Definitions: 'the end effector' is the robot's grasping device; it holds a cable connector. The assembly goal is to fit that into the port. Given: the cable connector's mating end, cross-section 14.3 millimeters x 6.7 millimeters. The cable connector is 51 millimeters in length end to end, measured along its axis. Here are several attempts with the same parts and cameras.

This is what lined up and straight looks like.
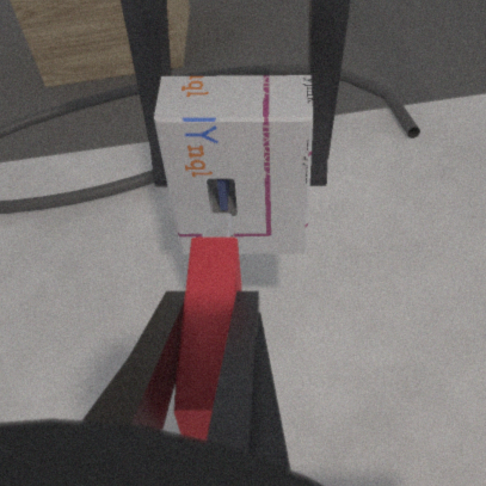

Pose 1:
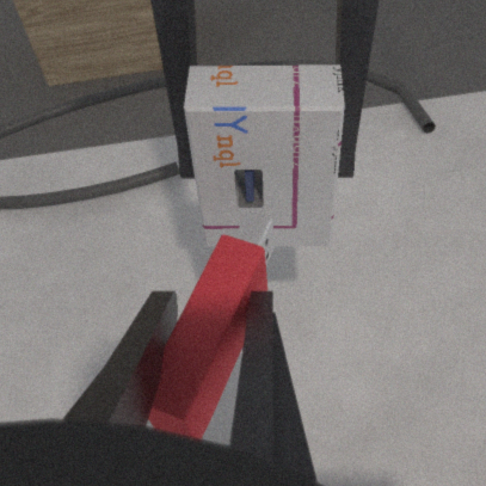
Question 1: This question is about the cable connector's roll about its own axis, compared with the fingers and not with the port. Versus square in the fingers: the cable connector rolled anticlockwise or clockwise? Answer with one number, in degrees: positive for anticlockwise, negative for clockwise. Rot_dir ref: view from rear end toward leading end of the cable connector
1
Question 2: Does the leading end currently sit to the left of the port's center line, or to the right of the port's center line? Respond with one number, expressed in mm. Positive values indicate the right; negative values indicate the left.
3
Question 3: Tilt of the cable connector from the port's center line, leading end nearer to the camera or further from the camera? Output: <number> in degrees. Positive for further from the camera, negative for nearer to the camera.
-7
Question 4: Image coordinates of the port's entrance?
(249, 189)

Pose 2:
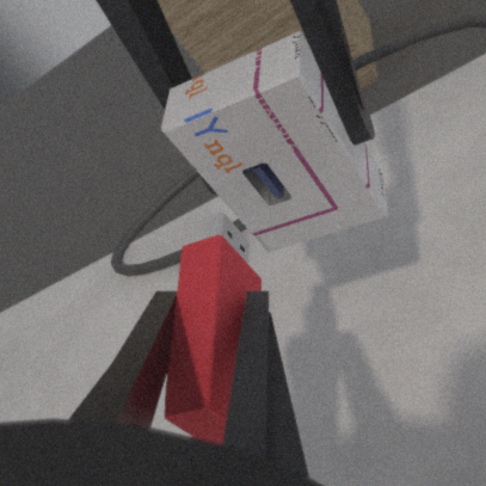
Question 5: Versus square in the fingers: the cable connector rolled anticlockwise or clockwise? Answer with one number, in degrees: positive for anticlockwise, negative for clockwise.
26
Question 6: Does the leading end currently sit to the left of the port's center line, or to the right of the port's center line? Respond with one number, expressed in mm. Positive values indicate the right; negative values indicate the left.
-10
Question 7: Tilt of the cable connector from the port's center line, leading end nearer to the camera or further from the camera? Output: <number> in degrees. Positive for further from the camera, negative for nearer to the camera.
-1
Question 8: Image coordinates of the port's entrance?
(267, 185)

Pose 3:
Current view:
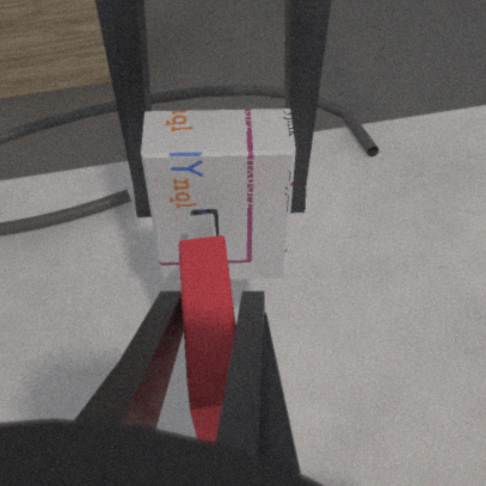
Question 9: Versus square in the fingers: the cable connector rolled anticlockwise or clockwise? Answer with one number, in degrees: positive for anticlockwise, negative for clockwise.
0
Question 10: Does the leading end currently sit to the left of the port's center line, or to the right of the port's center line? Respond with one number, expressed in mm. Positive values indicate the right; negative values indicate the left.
-1
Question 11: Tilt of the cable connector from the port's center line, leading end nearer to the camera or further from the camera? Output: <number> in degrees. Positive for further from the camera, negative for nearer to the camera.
1
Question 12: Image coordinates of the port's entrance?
(205, 227)

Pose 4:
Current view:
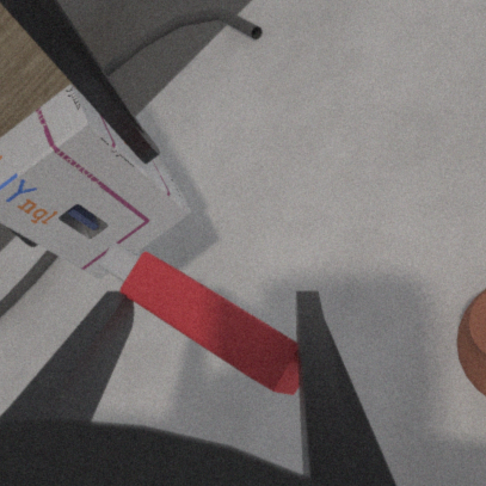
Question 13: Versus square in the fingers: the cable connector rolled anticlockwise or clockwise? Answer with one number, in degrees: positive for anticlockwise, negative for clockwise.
24
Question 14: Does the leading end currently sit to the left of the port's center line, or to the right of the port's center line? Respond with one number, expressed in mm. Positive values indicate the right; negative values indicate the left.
5
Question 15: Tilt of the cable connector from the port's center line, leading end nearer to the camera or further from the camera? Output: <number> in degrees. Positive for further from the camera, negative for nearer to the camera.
-2
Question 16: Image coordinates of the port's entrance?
(84, 222)
